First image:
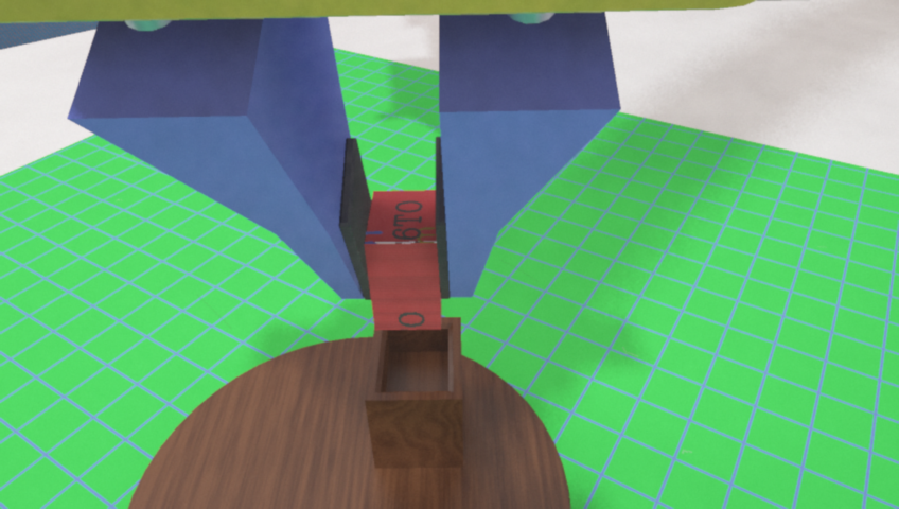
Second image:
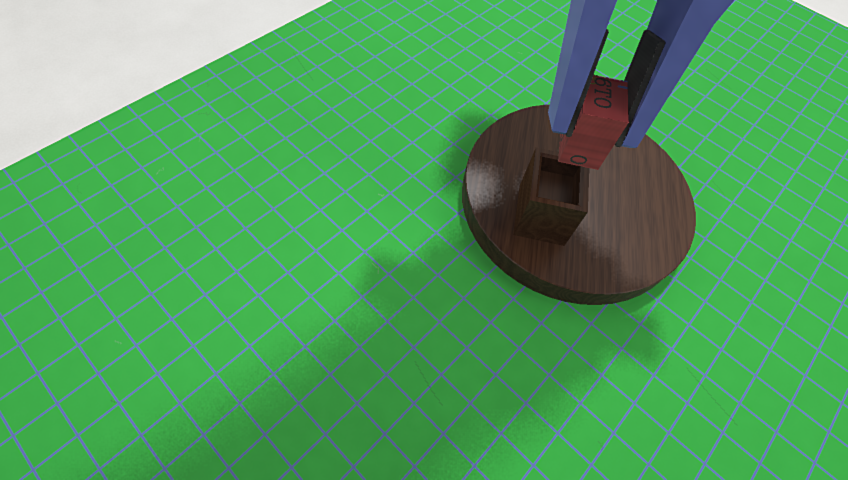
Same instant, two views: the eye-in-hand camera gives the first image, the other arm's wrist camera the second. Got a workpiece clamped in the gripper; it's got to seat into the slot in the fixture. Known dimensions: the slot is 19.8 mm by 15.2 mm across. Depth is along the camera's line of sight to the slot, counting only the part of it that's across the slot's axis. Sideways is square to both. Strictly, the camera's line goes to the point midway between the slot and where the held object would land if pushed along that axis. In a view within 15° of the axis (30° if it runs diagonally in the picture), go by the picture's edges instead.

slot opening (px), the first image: [416, 355]
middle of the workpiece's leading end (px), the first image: [410, 300]
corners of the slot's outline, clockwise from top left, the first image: [386, 326], [448, 325], [448, 388], [380, 389]
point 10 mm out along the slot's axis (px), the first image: [413, 324]
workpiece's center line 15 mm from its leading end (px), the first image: [406, 244]
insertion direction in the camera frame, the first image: [0.02, 0.79, 0.61]
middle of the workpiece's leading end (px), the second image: [579, 145]
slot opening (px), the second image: [560, 178]
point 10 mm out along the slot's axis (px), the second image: [570, 161]
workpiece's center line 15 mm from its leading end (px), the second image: [596, 114]
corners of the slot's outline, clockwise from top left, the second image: [543, 154], [581, 162], [579, 203], [538, 195]
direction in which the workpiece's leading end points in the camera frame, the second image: [-0.06, 0.49, 0.87]
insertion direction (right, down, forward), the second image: [-0.06, 0.49, 0.87]
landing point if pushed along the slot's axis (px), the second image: [561, 177]
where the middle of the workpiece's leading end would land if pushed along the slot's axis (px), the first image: [414, 357]
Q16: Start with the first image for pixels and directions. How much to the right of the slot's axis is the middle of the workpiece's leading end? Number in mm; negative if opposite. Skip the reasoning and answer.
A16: -0.4
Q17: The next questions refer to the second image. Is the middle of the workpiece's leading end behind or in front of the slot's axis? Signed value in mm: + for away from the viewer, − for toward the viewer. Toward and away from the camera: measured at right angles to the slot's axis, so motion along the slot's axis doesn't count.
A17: 0.7
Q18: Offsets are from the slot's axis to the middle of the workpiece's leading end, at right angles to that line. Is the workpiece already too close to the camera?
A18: No
